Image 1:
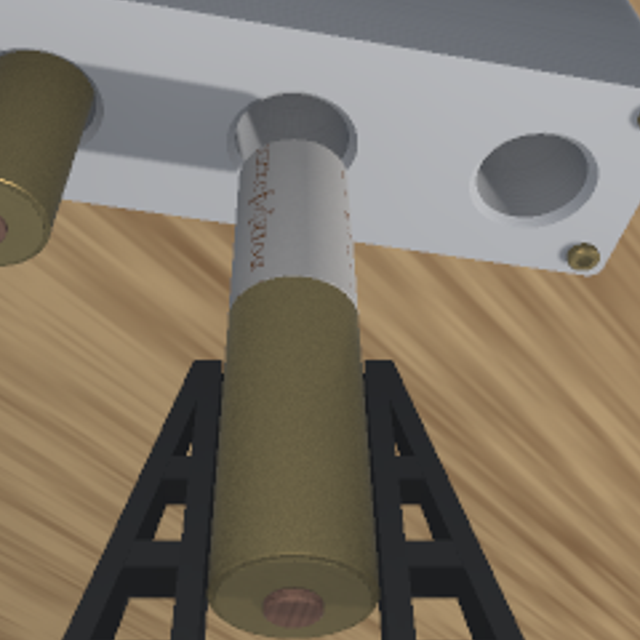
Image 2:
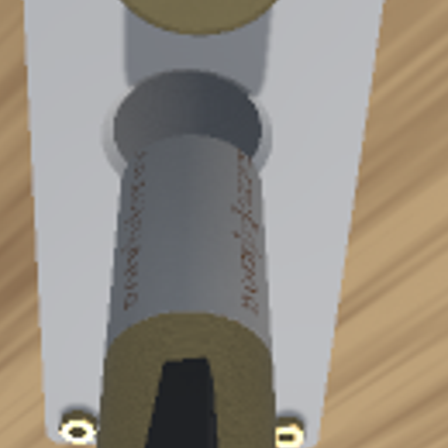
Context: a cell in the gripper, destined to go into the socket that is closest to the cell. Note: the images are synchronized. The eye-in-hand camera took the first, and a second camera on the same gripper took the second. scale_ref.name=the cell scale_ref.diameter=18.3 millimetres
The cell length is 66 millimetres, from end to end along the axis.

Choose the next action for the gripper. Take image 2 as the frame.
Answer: It's lined up and straight, so push it straight in.
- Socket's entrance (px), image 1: (292, 144)
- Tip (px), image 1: (293, 179)
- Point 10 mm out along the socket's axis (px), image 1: (292, 183)
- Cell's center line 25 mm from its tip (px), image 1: (293, 298)
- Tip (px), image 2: (191, 188)
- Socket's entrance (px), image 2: (187, 138)
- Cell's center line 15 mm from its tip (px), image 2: (189, 273)
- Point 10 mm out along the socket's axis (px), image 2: (186, 188)
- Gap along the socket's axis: 9.9 mm
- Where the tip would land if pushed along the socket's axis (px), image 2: (192, 139)
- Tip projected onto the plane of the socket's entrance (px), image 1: (293, 141)
